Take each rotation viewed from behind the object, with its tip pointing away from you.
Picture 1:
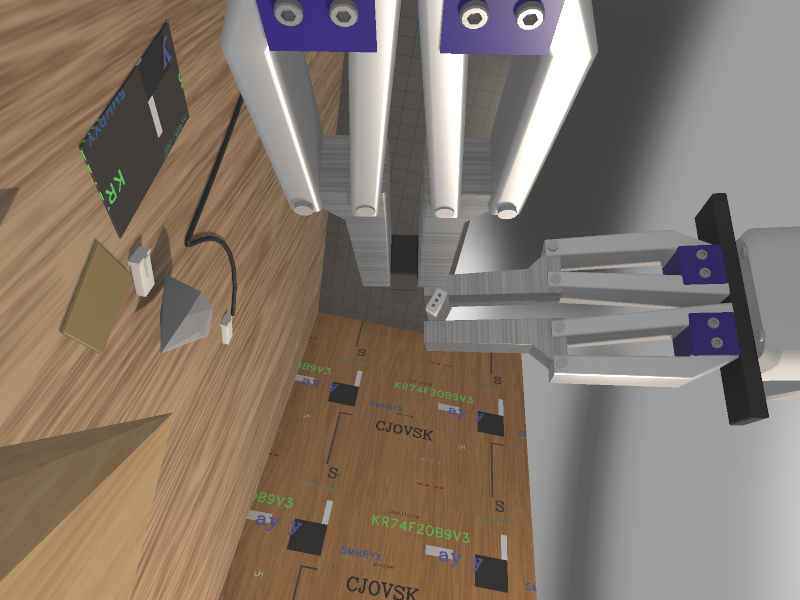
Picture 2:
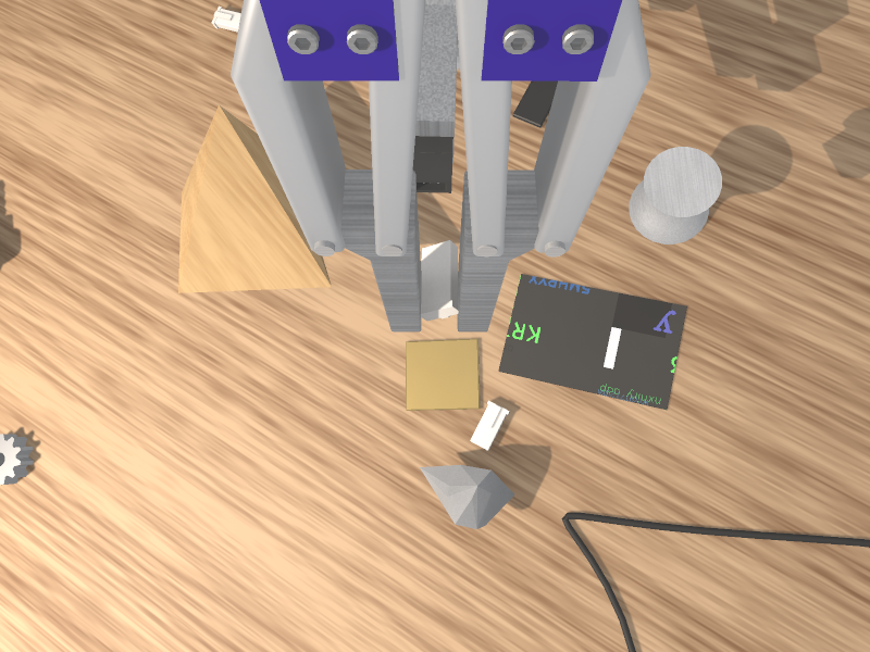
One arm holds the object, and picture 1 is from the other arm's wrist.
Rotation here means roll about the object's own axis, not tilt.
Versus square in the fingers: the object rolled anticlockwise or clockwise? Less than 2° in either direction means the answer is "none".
Anticlockwise

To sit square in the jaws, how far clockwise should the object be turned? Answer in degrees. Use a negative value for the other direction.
31
